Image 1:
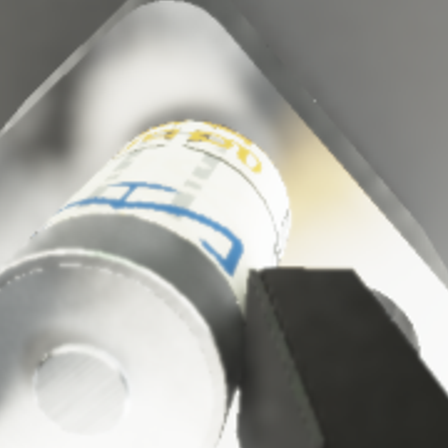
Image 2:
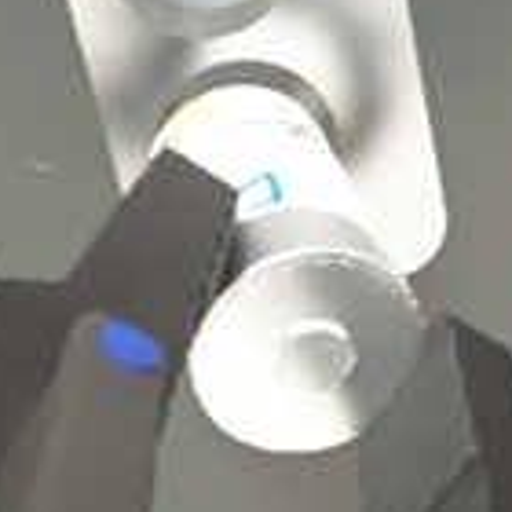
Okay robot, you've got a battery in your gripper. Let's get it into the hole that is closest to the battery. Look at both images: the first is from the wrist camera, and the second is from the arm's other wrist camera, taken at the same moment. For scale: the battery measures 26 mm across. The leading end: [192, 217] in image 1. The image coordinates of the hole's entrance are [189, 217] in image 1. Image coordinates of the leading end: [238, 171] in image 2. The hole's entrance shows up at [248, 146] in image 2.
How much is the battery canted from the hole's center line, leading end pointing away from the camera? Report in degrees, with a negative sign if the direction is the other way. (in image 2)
-5

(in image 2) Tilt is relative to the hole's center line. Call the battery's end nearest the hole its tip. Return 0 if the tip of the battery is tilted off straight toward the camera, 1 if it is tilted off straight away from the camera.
0

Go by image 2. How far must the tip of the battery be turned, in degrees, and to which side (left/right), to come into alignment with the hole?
9 degrees, right

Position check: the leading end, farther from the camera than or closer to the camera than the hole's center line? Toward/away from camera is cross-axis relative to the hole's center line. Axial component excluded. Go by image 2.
farther

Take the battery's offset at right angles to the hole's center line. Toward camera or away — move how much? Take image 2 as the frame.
1.6 mm toward the camera.

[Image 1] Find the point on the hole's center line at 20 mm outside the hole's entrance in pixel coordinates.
[185, 267]

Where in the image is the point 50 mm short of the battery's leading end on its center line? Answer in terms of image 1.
[84, 387]

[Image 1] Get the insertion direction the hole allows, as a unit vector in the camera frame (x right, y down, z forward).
[0.10, -0.43, 0.90]

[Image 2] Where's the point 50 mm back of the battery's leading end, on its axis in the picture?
[310, 355]

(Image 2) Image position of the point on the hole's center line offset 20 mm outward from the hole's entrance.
[250, 192]

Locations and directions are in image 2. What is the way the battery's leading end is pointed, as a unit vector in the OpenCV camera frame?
[-0.22, -0.41, 0.88]

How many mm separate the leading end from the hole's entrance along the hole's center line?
6.6 mm

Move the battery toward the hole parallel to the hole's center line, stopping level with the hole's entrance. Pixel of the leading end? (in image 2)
[238, 156]

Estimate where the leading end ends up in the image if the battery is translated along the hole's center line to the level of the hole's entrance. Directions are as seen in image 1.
[193, 202]

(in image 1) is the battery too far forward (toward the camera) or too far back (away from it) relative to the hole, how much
too far forward, 2.1 mm

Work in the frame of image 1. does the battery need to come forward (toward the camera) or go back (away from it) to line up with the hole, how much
back, 2.1 mm

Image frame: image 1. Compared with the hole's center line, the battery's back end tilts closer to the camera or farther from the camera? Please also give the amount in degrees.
farther, 1 deg

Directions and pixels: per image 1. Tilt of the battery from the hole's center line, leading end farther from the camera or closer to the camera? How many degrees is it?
closer, 1 deg
